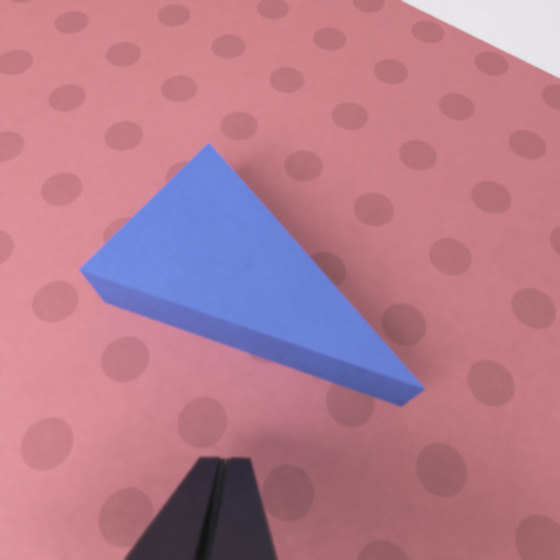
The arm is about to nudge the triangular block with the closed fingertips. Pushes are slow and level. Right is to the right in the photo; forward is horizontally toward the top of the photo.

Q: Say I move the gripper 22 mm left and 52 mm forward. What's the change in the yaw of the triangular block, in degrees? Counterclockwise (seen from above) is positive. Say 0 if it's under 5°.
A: -18

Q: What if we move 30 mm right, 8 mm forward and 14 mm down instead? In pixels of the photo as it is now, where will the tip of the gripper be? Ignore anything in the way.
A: (339, 442)

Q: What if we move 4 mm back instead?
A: (224, 488)

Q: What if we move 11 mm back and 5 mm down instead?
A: (224, 519)

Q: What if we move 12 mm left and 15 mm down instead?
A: (184, 472)
